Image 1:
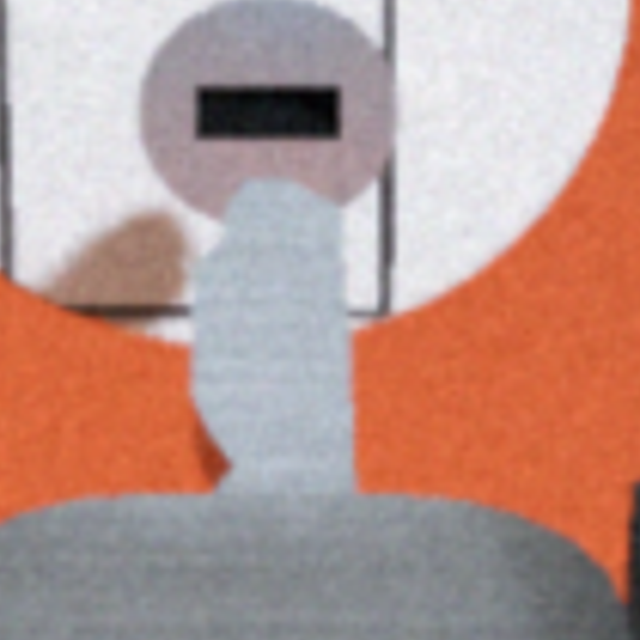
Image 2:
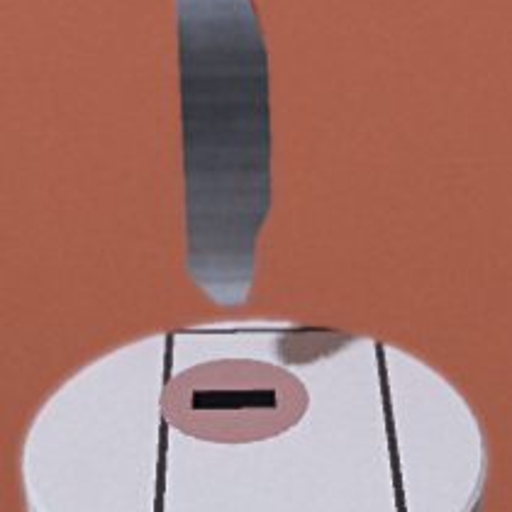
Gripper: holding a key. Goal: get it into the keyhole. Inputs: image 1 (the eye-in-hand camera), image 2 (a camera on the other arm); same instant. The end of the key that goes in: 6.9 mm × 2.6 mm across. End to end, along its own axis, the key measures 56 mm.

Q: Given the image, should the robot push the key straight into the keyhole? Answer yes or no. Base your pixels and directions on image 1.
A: Yes. It's lined up and straight, so guide it straight in.
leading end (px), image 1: [267, 205]
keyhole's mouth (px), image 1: [267, 113]
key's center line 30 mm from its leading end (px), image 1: [269, 540]
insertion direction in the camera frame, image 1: [0.03, -0.37, 0.93]
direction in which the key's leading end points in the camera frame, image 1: [0.03, -0.37, 0.93]
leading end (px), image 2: [231, 295]
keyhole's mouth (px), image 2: [233, 399]
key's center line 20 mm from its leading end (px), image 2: [225, 64]
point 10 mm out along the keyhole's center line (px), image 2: [231, 299]
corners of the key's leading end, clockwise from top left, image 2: [218, 288], [243, 287], [244, 303], [218, 304]
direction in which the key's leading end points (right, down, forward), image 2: [0.03, 0.81, 0.59]
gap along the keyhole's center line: 10.3 mm
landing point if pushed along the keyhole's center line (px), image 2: [233, 399]
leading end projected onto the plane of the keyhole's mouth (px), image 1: [267, 113]
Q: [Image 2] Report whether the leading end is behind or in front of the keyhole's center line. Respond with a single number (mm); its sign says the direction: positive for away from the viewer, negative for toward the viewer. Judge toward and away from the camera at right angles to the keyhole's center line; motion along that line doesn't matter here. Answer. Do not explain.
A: 0.0
